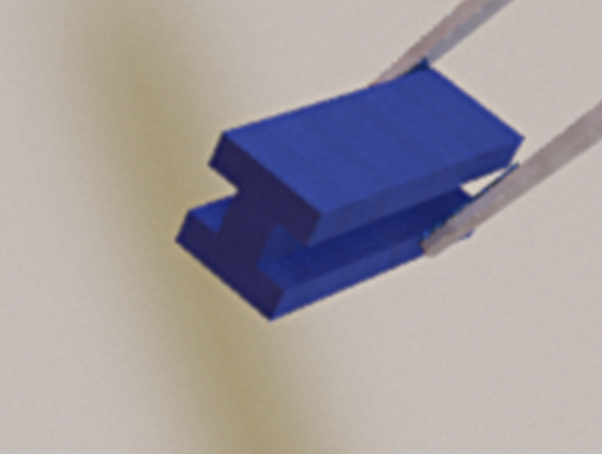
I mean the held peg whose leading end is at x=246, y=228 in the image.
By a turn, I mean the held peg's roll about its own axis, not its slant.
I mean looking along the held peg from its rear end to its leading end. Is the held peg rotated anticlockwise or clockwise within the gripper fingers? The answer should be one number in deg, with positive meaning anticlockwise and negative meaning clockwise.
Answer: -8

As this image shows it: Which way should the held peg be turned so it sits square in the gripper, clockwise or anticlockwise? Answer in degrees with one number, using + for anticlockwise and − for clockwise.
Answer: -8

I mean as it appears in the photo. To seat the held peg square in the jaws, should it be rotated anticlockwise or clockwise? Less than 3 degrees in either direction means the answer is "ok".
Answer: clockwise

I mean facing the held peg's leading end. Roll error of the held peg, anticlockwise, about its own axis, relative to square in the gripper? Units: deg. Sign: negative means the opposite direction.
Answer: 8
